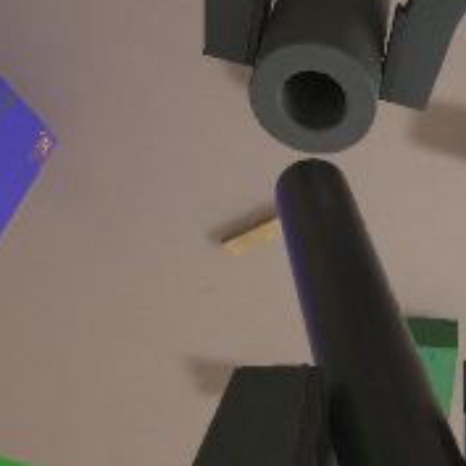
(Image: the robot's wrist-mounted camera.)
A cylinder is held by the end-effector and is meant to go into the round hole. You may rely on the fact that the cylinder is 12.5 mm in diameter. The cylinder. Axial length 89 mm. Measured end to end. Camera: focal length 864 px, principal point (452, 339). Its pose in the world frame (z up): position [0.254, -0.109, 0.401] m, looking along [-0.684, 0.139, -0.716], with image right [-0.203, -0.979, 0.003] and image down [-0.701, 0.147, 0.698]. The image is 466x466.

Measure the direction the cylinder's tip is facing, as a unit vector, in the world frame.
[-0.12, 0.29, -0.95]
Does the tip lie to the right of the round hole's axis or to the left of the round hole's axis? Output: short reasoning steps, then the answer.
Tip at (311, 191), round hole at (313, 101)
Gap along the axis ≈ 28.7 mm
Pushed straight in, it lands at (329, 99)
Its miss has a component of 15.9 px to the right
Scale that way ≈ 5.35 px/mm
Offset = 15.9 / 5.35 = 3.0 mm
=> right
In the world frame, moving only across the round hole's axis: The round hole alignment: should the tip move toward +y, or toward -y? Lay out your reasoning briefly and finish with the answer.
Move to the right ≈ -3.0 mm, along [-0.47, -0.88, 0.00]
Move away from the viewer ≈ 1.5 mm, along [-0.88, 0.47, -0.05]
y: -3.0 × -0.88 + 1.5 × 0.47 = 3.3 mm
=> +y
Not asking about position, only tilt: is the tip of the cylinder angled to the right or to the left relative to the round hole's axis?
left
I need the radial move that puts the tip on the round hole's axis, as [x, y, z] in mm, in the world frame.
[0.0, 3.3, -0.1]
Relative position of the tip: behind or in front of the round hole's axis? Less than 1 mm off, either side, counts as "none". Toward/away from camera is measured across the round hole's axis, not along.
in front
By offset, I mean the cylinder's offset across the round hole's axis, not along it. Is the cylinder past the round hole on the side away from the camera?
No
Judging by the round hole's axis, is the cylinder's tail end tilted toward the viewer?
yes
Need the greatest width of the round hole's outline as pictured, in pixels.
68
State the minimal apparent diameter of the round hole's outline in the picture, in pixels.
57
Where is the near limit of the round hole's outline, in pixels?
(318, 73)
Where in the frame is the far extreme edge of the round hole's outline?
(307, 129)
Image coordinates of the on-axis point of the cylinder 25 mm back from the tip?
(334, 260)
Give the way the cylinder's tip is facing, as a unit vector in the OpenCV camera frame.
[-0.26, -0.54, 0.80]
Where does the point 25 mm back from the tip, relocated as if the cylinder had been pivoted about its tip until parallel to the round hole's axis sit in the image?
(291, 295)
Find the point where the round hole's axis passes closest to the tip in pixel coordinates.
(292, 194)
